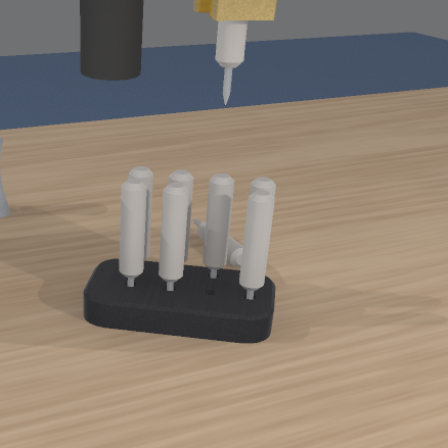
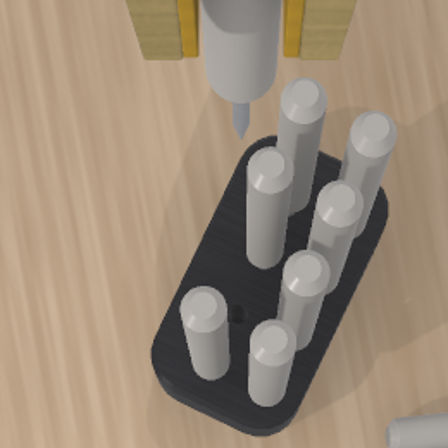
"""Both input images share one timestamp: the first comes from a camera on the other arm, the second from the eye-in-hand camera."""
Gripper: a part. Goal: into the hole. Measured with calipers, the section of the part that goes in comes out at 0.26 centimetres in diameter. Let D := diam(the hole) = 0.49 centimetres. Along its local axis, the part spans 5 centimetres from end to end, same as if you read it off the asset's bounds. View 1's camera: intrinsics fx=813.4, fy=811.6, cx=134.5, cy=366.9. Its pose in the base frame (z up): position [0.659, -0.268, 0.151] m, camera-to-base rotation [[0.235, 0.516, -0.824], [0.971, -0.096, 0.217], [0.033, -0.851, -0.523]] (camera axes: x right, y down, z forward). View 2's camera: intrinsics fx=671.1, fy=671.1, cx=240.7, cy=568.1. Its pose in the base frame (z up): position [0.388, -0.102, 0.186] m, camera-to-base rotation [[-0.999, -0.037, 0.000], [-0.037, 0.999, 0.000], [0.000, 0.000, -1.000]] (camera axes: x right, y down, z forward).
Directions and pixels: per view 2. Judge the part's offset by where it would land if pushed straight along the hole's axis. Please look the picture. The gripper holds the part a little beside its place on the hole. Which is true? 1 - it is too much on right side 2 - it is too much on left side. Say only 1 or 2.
1
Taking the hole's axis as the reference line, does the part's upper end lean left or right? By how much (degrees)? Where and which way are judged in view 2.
0°
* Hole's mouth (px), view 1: (209, 292)
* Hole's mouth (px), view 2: (238, 314)
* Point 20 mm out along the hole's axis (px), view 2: (237, 281)
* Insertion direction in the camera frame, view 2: [0.00, 0.00, 1.00]
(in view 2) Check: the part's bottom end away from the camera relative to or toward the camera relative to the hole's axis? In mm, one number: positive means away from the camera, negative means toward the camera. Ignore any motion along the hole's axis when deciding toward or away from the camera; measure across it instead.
0
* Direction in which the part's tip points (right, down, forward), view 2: [0.00, 0.00, 1.00]
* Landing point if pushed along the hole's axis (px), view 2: (241, 313)
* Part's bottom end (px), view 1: (225, 104)
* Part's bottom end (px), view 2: (241, 138)
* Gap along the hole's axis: 71 mm
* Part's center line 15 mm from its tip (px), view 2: (241, 65)
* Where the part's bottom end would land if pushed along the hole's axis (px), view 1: (208, 291)
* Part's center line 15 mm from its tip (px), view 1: (229, 58)
